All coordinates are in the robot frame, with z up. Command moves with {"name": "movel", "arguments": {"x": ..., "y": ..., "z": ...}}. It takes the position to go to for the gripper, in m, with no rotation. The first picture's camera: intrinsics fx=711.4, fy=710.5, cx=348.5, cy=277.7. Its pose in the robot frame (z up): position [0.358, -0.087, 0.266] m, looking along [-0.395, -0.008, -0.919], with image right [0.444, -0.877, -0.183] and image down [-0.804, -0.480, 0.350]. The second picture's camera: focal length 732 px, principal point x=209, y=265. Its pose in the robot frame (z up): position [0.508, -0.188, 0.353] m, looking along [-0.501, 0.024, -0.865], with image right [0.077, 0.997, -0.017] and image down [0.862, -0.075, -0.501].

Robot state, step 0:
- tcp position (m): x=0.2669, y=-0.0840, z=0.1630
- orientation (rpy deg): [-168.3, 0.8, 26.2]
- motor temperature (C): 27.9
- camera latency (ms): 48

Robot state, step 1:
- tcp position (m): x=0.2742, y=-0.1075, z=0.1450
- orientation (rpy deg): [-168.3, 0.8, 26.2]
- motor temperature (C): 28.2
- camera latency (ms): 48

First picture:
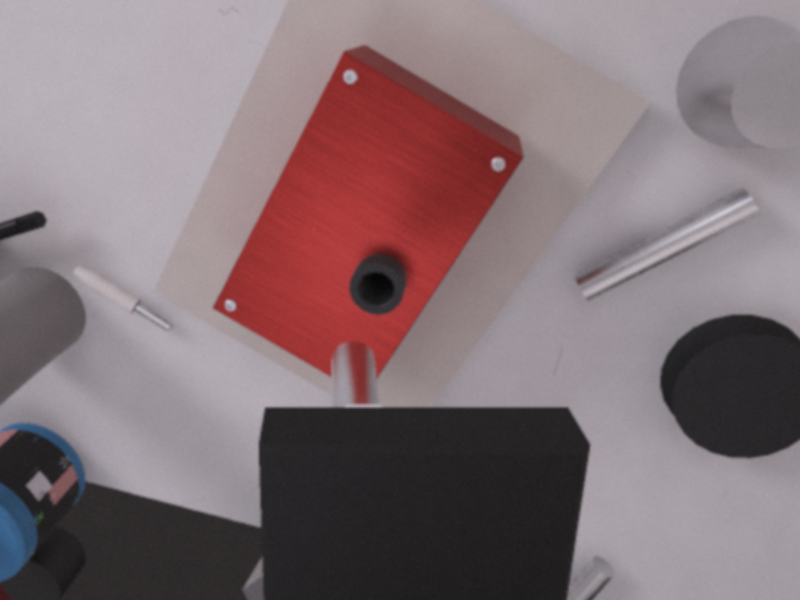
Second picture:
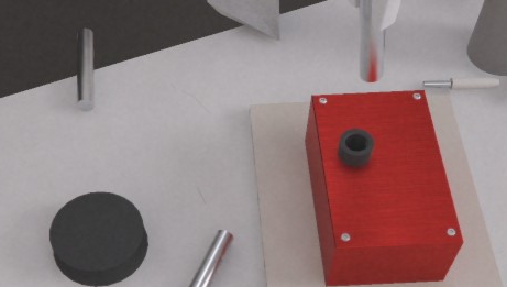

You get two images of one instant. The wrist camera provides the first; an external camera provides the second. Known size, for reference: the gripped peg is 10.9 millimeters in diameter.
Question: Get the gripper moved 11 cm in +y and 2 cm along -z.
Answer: {"name": "movel", "arguments": {"x": 0.2742, "y": 0.0025, "z": 0.1250}}

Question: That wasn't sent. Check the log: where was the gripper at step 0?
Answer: x=0.2669, y=-0.0840, z=0.1630

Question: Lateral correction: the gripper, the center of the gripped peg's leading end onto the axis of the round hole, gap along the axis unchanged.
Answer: {"name": "movel", "arguments": {"x": 0.2735, "y": -0.1063, "z": 0.1450}}
